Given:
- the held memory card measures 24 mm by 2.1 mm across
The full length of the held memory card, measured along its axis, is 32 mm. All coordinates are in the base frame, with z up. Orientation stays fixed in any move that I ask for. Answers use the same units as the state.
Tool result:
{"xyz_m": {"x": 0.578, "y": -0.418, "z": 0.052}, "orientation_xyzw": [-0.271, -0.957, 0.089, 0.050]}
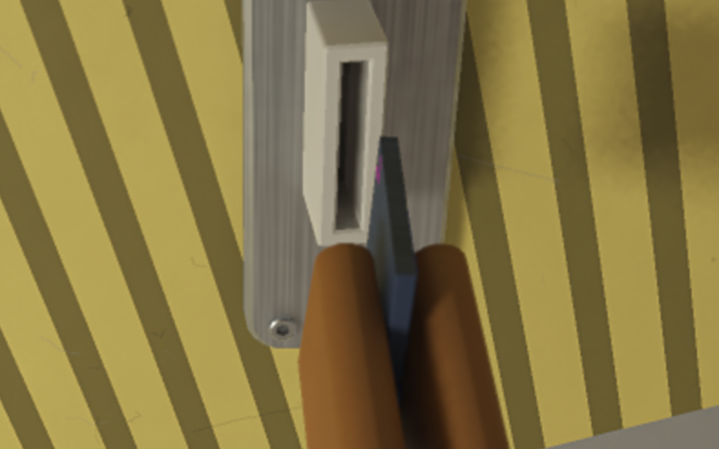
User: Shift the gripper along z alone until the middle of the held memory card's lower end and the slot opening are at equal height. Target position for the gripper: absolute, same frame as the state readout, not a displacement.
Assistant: {"x": 0.578, "y": -0.418, "z": 0.035}

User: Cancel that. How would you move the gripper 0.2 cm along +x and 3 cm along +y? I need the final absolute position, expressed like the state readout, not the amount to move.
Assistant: {"x": 0.580, "y": -0.388, "z": 0.052}
